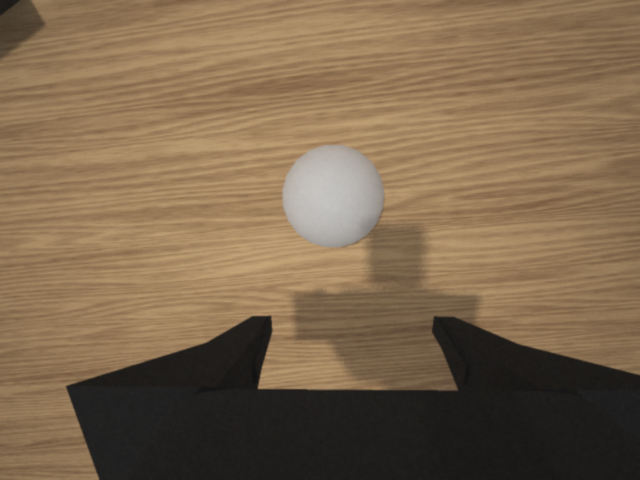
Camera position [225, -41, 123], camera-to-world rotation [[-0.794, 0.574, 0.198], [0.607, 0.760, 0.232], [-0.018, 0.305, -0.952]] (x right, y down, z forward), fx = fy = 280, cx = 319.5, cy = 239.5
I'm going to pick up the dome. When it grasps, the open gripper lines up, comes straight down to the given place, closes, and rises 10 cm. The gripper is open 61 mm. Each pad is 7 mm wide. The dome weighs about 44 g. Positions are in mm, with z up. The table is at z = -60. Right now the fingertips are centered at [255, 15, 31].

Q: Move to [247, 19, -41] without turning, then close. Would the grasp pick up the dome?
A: No.

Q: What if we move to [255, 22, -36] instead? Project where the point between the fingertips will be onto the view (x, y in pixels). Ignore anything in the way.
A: [348, 266]

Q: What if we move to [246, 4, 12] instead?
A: [349, 270]
